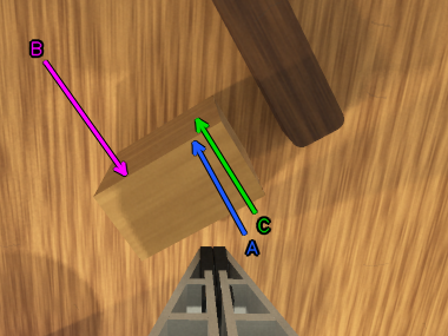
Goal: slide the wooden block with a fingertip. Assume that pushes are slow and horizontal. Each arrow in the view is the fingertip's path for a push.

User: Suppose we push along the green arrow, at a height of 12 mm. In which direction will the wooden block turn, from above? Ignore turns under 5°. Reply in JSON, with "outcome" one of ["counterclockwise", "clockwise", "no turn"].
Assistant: {"outcome": "counterclockwise"}
